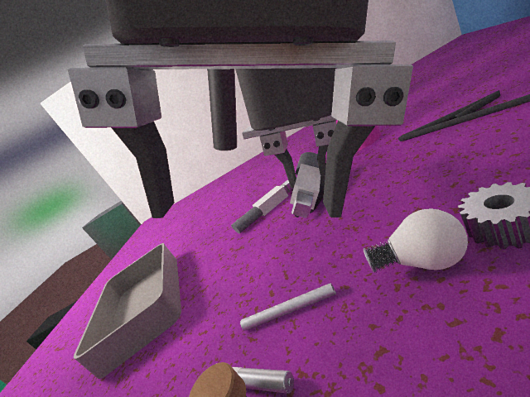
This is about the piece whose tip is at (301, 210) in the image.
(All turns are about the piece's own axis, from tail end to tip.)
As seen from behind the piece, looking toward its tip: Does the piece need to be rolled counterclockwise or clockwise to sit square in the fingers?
Clockwise
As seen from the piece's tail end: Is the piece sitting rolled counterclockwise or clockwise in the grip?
Counterclockwise
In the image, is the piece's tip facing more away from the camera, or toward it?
Toward
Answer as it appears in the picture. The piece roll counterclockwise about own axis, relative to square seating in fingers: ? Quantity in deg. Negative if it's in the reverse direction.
-25.4
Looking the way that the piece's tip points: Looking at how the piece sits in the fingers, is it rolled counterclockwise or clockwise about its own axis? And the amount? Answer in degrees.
Counterclockwise, 25.4 degrees
